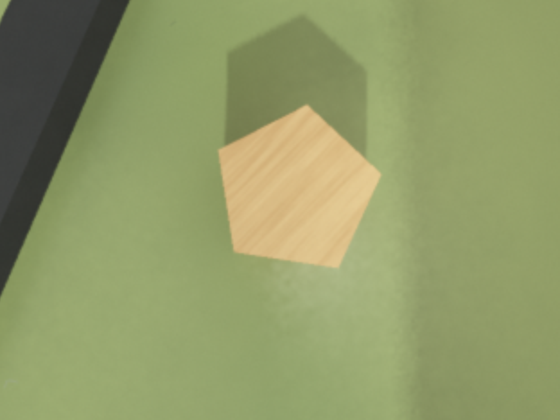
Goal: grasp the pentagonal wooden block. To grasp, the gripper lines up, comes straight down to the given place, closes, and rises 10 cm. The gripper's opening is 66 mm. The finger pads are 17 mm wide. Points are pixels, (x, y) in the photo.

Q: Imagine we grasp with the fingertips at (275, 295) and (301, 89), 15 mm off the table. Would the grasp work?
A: Yes.
